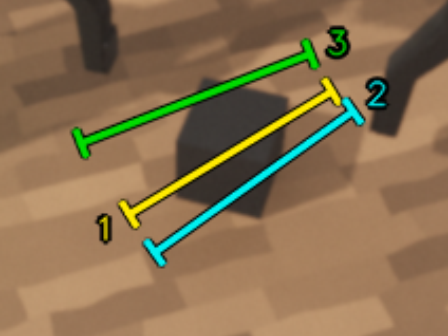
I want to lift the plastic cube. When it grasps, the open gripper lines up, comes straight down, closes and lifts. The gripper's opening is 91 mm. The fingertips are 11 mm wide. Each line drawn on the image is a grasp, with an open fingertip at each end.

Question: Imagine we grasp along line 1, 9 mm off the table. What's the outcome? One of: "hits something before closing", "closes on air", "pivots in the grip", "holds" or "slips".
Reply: holds
